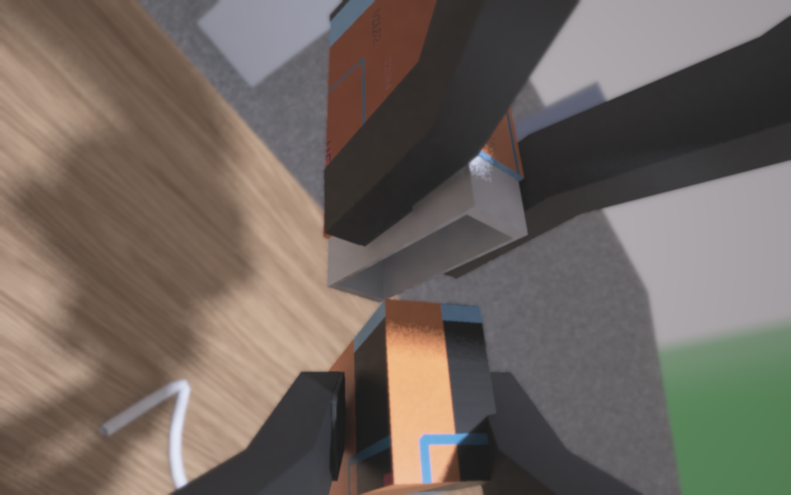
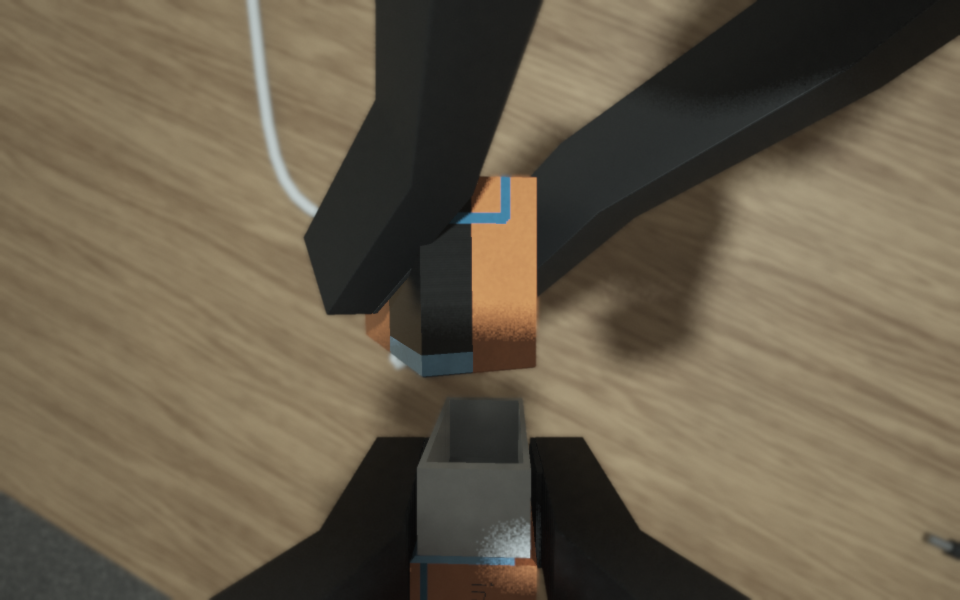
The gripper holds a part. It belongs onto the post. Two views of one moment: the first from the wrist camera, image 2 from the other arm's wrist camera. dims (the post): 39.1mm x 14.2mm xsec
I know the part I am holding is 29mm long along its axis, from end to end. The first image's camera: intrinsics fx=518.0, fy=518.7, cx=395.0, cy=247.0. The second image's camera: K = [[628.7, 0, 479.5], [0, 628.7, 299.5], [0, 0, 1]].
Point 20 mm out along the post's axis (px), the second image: (480, 297)
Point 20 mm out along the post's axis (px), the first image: (425, 368)
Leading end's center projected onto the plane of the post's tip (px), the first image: (392, 300)
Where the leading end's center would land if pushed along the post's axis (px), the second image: (438, 400)

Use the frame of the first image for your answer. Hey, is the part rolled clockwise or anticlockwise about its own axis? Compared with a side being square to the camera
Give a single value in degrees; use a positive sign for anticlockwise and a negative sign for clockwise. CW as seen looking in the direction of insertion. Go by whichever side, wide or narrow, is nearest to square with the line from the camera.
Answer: -20
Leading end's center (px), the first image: (394, 341)
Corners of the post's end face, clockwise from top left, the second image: (446, 396), (522, 397), (531, 470), (416, 468)

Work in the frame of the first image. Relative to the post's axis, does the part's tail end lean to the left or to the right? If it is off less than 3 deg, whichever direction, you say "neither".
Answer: neither
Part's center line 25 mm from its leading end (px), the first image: (401, 470)

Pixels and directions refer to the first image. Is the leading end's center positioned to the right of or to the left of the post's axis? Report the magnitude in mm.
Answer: Left, 5.7 mm

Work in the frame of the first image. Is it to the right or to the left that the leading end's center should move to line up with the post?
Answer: Right
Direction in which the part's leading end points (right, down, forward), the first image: [-0.06, -0.88, 0.48]
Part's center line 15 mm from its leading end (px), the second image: (437, 267)

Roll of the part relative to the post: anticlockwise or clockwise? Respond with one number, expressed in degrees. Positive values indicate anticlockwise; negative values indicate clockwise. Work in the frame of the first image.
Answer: 23
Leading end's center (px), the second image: (438, 349)

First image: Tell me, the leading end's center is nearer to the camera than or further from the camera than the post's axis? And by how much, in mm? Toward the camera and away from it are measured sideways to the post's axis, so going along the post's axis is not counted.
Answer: Further, 17.7 mm
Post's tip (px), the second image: (480, 426)
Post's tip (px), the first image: (418, 263)

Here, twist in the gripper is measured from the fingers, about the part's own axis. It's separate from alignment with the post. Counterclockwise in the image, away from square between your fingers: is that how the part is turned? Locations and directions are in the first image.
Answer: No

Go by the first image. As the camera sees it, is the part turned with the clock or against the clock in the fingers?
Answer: with
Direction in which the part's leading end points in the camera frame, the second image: [0.01, 1.00, 0.10]
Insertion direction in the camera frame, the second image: [0.00, 1.00, 0.08]
